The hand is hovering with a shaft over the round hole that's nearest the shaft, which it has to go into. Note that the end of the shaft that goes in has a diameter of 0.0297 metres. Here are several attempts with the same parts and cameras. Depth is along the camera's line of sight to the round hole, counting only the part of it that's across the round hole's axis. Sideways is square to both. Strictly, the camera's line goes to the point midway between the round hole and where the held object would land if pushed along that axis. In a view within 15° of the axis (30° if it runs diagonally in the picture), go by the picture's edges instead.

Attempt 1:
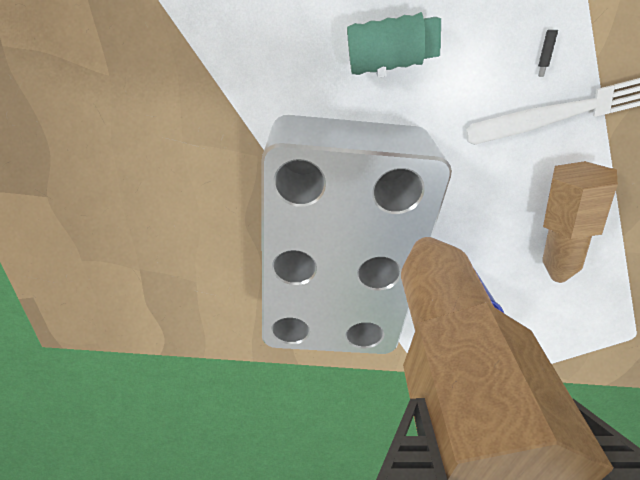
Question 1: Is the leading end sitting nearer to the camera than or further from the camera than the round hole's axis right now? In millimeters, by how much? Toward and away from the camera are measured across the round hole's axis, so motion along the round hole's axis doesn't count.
5 mm nearer

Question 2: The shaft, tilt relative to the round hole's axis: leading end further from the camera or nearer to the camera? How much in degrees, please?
0.0 degrees
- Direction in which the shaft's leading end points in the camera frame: [0.00, -0.57, 0.82]

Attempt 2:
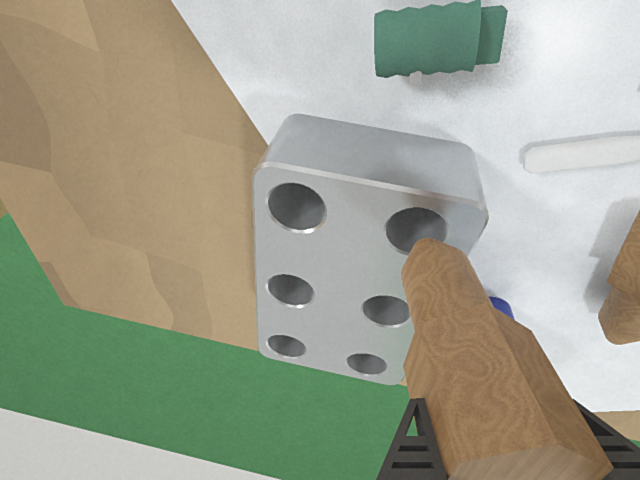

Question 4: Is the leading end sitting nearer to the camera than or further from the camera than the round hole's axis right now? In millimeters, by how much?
1 mm nearer

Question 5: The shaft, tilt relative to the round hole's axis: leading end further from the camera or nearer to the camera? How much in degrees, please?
5.6 degrees further
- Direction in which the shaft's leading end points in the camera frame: [0.00, -0.57, 0.82]

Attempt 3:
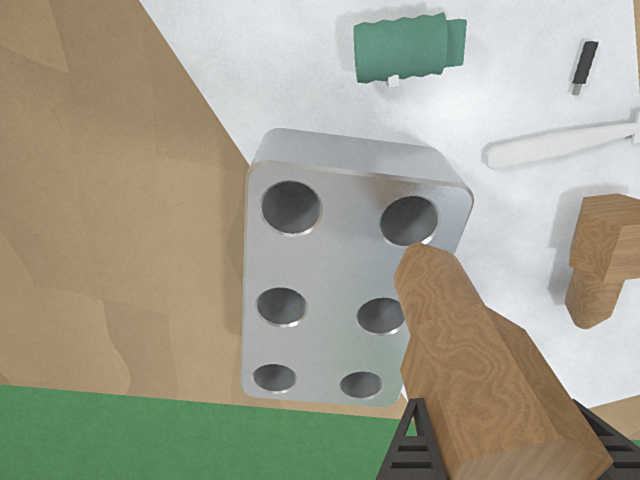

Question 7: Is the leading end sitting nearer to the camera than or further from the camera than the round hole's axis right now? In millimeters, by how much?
3 mm further

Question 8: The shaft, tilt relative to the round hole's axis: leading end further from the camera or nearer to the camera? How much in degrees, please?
1.4 degrees nearer
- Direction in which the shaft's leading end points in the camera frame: [-0.04, -0.54, 0.84]

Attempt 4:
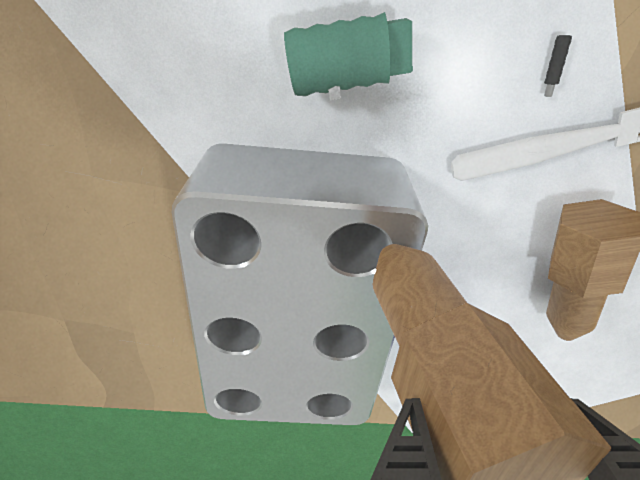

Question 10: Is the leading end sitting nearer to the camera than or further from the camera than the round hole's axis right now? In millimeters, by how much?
4 mm further

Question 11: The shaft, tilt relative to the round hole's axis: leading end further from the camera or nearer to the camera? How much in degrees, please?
0.6 degrees further
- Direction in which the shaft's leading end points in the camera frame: [-0.18, -0.53, 0.83]

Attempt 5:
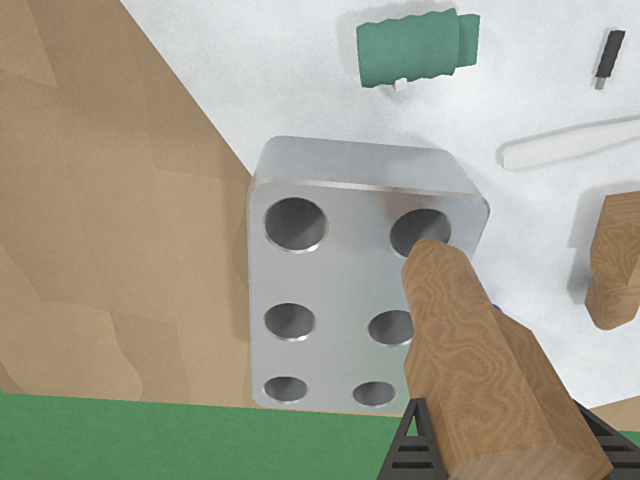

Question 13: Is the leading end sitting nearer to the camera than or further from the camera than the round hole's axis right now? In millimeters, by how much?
0 mm

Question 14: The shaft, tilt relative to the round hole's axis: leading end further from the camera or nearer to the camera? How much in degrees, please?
0.0 degrees
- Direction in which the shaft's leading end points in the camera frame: [0.00, -0.57, 0.82]

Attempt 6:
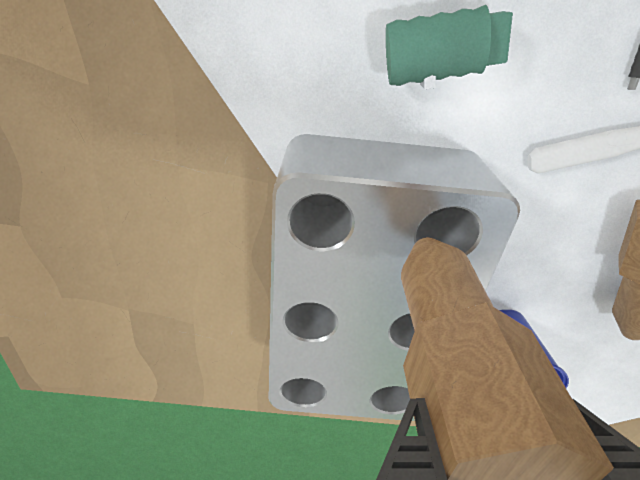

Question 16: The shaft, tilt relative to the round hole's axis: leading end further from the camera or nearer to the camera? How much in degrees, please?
2.1 degrees nearer
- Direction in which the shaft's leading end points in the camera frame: [0.00, -0.57, 0.82]

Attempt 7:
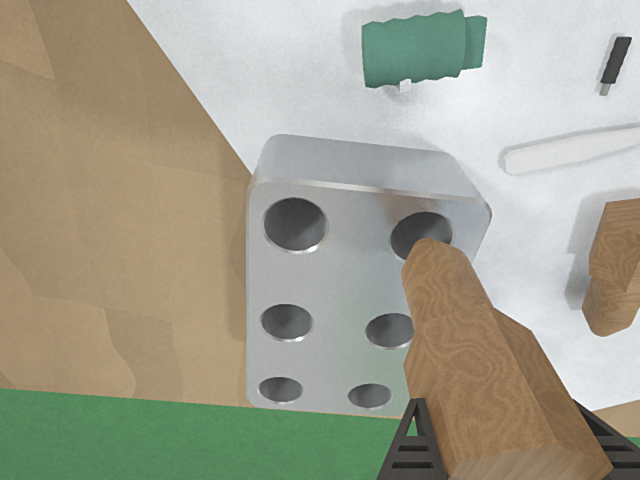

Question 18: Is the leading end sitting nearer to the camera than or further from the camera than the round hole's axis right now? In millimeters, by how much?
0 mm

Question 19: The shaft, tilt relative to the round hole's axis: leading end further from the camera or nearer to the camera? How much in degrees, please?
0.2 degrees further
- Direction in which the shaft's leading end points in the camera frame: [0.00, -0.57, 0.82]

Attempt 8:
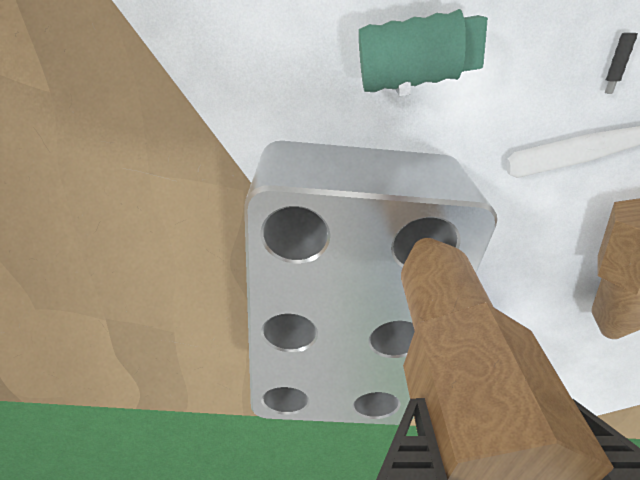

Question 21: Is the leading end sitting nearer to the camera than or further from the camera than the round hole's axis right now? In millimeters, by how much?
0 mm

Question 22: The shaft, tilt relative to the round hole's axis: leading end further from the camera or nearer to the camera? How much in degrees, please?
0.1 degrees further
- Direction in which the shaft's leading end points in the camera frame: [0.00, -0.57, 0.82]
